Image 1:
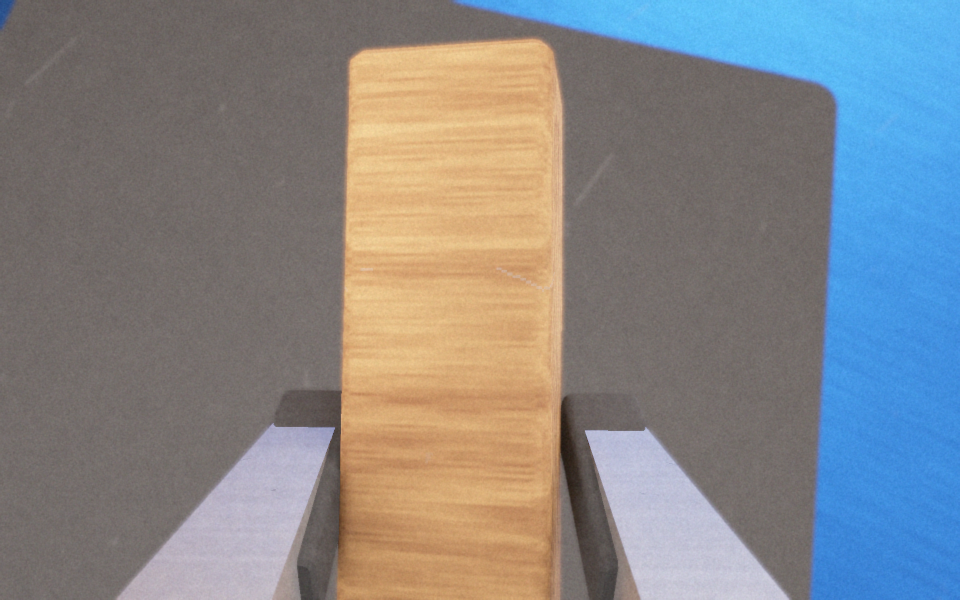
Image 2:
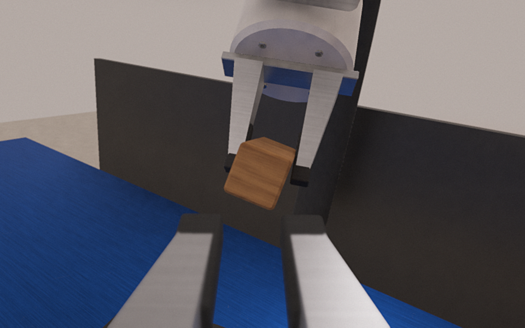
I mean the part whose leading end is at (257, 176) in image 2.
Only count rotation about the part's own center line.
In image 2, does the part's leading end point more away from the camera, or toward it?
toward
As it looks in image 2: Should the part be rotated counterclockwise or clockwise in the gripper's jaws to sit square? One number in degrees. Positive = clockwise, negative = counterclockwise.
-11.5
